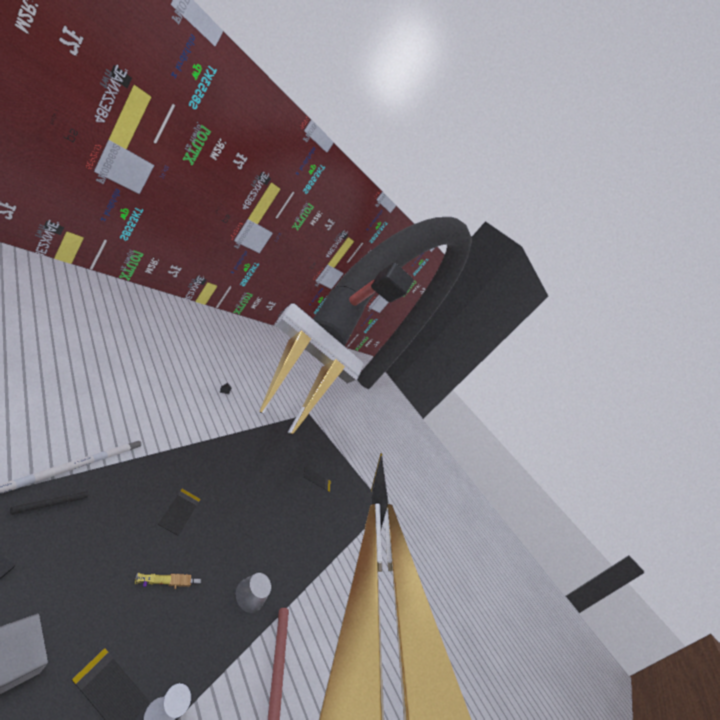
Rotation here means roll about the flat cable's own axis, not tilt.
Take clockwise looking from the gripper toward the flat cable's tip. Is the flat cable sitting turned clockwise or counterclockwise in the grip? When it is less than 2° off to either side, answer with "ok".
clockwise
